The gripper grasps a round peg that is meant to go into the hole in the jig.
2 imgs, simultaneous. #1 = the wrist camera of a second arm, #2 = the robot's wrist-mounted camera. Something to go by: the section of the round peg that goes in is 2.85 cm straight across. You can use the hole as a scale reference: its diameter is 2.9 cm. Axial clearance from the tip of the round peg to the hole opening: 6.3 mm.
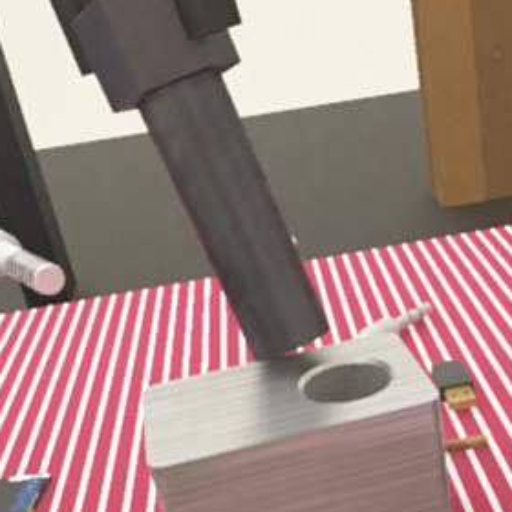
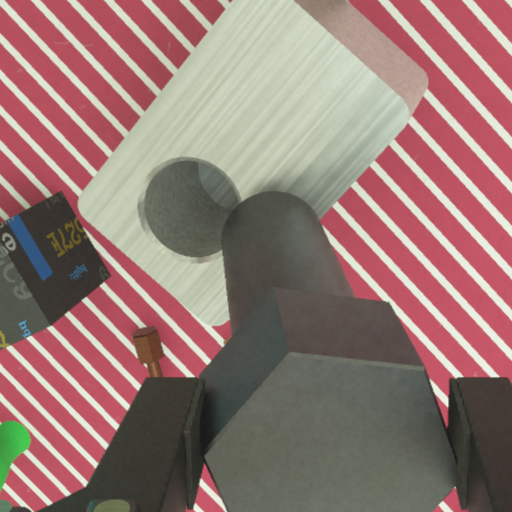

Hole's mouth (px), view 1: [346, 379]
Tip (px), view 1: [292, 343]
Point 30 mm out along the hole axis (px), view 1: [331, 293]
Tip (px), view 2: [272, 240]
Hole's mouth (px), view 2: [190, 211]
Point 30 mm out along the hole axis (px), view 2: [152, 242]
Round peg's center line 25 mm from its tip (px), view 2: [281, 271]
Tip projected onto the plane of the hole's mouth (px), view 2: [278, 234]
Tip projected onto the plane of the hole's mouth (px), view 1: [295, 360]
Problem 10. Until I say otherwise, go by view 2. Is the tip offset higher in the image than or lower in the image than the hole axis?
Lower
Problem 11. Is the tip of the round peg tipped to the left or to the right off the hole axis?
Left
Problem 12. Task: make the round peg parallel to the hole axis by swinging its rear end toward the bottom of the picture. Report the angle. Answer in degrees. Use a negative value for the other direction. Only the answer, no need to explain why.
-1
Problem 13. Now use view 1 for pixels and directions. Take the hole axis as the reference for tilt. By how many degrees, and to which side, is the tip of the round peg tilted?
13° to the right
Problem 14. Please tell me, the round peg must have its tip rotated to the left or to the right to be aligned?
To the left.
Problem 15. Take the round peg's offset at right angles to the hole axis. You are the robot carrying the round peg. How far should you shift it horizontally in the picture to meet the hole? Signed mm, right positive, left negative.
+15.4 mm
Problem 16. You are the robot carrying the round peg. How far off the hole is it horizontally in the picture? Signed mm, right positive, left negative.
-15.4 mm
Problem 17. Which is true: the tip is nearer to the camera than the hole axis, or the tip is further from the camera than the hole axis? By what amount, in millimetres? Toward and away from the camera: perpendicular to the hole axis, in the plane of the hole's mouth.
21.5 mm further
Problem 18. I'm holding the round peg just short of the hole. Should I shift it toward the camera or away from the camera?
I should shift it toward the camera.
